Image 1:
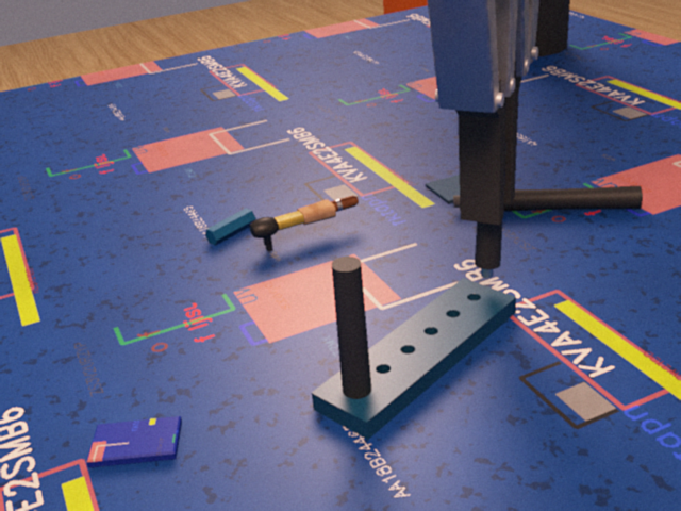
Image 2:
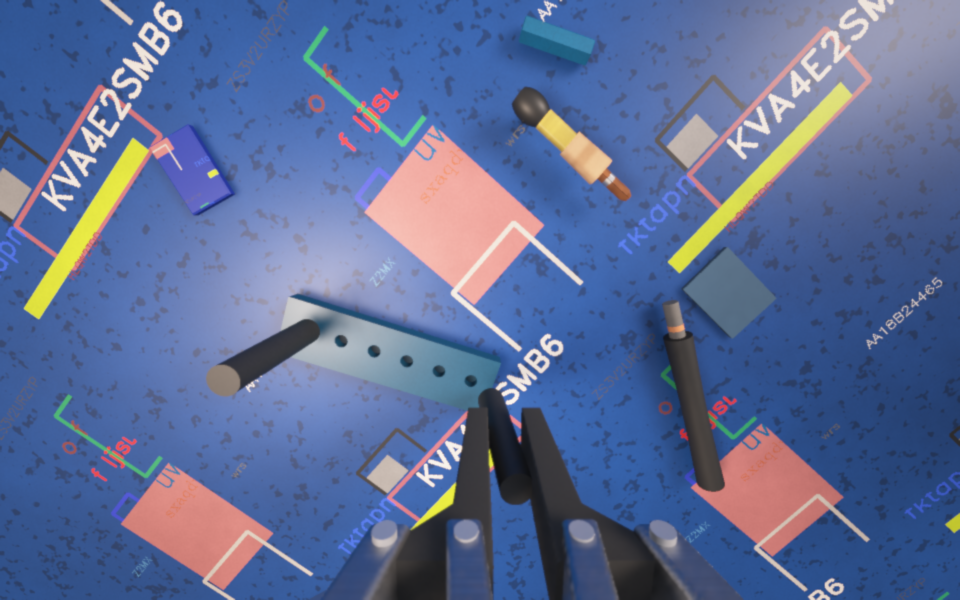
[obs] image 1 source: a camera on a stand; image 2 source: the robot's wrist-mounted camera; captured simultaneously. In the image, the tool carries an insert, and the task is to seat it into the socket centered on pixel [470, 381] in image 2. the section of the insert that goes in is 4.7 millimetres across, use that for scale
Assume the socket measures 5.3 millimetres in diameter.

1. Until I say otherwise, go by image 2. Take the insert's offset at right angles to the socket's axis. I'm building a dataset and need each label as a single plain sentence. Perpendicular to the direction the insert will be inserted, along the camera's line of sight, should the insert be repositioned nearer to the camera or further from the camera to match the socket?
It should be repositioned nearer to the camera.
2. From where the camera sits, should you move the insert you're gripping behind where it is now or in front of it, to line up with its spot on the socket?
In front
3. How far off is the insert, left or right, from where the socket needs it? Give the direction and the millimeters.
8 mm right
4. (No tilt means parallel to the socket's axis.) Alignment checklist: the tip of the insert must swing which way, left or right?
right
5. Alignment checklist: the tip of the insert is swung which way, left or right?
left
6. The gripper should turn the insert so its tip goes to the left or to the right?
So the tip goes to the right.
